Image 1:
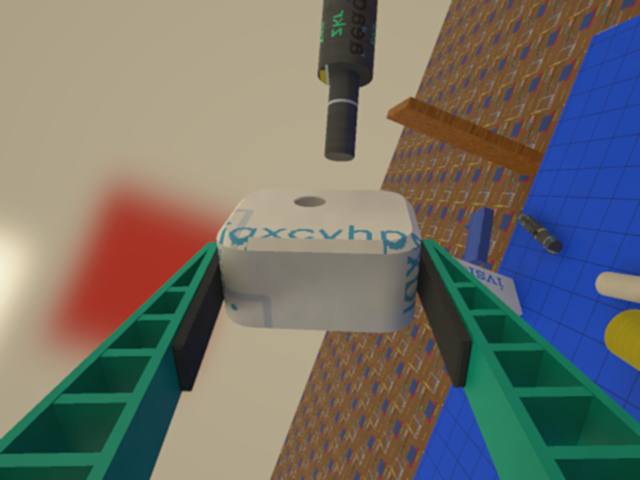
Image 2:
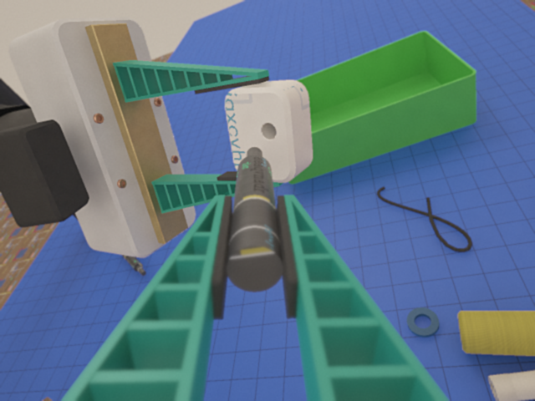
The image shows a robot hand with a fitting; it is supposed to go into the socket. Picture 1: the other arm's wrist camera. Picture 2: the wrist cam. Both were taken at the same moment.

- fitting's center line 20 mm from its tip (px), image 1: [346, 62]
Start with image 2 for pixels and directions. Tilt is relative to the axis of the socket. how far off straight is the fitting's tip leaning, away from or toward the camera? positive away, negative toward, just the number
+28°
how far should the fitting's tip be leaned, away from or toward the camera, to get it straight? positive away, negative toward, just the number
-28°
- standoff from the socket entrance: 9.8 mm
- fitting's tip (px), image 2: [254, 154]
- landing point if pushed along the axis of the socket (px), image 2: [267, 146]
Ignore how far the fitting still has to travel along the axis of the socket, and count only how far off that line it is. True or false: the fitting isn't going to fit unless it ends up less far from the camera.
True
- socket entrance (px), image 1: [310, 201]
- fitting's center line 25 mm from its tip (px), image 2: [254, 180]
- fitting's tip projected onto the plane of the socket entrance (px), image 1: [339, 203]
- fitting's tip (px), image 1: [339, 157]
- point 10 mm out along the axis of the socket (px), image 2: [254, 138]
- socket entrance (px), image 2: [268, 131]
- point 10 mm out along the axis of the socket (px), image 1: [309, 154]
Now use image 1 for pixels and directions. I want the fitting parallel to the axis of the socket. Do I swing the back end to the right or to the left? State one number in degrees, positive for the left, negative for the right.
5
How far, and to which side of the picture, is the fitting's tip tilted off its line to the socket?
5° to the left
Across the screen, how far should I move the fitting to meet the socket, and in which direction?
6.1 mm to the left
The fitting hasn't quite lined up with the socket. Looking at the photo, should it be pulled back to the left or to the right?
It should be pulled back to the left.
